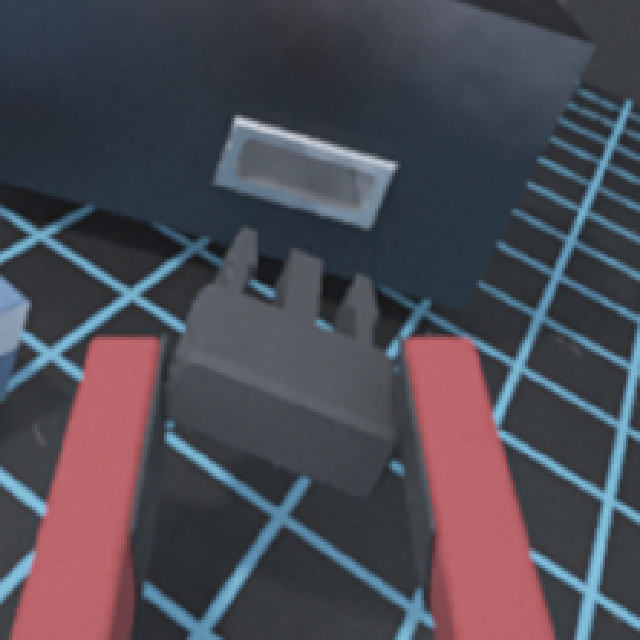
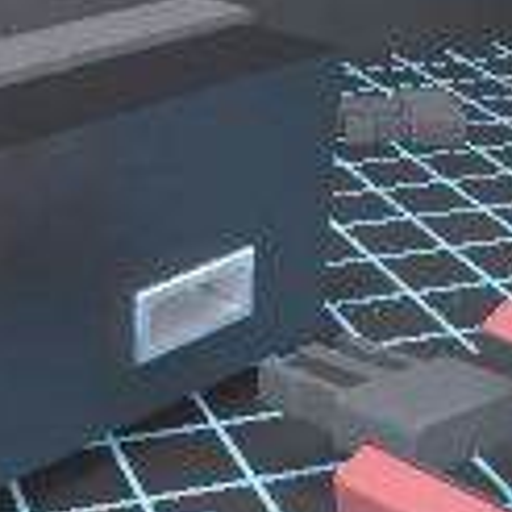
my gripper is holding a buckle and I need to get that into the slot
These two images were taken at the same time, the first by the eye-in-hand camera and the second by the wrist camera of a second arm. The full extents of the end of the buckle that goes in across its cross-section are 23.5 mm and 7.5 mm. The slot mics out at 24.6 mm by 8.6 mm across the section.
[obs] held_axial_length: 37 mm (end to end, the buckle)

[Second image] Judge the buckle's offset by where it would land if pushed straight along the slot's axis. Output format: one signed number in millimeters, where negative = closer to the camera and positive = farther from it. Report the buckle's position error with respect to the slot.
1.4

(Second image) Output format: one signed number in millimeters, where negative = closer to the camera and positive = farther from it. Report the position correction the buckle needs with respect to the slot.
-1.4

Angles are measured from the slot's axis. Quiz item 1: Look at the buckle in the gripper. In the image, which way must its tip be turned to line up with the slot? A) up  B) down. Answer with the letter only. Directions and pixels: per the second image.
A

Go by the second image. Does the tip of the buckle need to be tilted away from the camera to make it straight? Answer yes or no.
no

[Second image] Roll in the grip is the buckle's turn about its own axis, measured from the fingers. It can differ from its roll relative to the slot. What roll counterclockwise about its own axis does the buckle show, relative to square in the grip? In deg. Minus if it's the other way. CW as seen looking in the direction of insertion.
-22

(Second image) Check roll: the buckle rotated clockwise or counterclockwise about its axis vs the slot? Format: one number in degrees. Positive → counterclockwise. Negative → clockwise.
-4

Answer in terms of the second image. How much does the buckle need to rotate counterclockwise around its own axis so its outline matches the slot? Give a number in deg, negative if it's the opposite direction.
4

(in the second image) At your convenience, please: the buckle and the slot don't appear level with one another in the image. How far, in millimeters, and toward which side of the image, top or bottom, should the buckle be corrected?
Toward the top, 2.3 mm

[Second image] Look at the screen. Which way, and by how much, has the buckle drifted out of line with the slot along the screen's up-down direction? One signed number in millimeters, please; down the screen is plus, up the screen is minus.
+2.3 mm
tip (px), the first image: x=298, y=273
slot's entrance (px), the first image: x=304, y=176
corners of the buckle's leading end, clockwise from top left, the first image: x=243, y=226, x=371, y=279, x=351, y=318, x=225, y=267
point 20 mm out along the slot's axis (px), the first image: x=304, y=239
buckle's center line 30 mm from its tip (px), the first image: x=282, y=393
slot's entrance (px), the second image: x=198, y=305
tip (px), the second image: x=302, y=366
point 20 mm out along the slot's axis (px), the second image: x=280, y=341
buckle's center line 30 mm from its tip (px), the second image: x=437, y=419
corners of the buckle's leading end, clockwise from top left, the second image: x=257, y=360, x=347, y=332, x=344, y=372, x=256, y=401
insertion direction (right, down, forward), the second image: [-0.69, -0.41, 0.59]
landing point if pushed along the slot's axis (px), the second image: x=198, y=319
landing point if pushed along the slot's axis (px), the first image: x=299, y=188
